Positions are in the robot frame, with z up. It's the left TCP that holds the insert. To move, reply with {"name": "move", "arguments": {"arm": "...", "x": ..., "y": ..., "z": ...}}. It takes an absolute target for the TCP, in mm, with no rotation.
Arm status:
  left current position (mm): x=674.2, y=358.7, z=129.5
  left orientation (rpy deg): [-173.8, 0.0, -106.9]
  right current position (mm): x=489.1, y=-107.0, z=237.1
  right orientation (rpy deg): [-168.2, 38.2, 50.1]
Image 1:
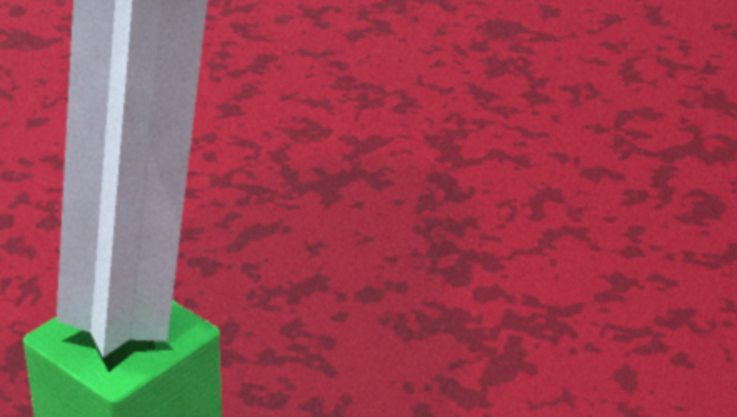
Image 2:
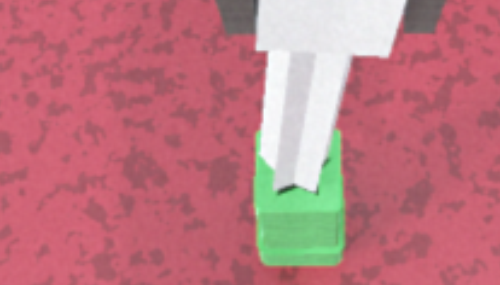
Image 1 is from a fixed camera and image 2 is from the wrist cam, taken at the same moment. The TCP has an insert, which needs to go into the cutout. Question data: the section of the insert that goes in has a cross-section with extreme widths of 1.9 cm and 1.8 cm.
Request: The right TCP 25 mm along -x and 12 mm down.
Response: {"name": "move", "arguments": {"arm": "right", "x": 464.1, "y": -107.0, "z": 225.1}}
